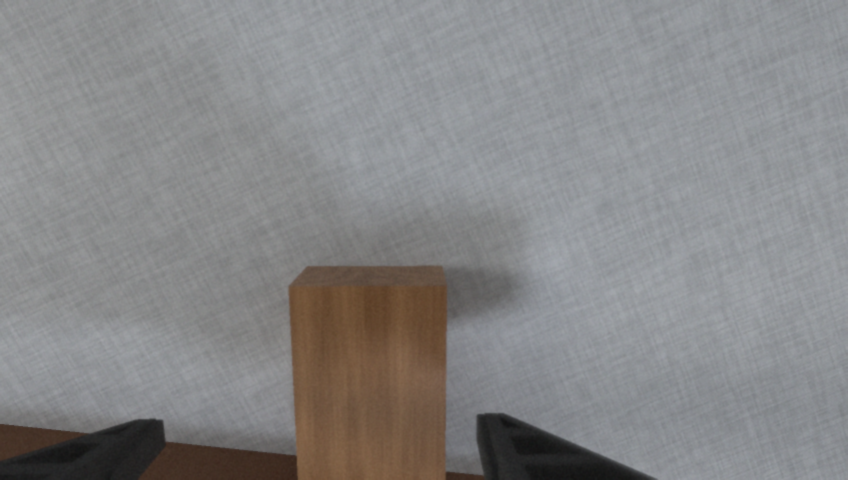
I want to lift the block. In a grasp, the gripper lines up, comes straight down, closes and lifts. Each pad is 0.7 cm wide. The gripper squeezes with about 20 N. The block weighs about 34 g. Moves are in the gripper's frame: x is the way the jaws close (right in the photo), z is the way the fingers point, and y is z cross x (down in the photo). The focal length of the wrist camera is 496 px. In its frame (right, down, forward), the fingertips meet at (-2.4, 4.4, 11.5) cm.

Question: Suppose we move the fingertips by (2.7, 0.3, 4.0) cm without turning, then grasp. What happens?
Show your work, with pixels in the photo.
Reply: Open fingertips: (317, 367) and (546, 363)
Their height above the table: 0.5 cm
Way in: a finger hits the block at (299, 405).
Answer: A finger hits the block on the way in.
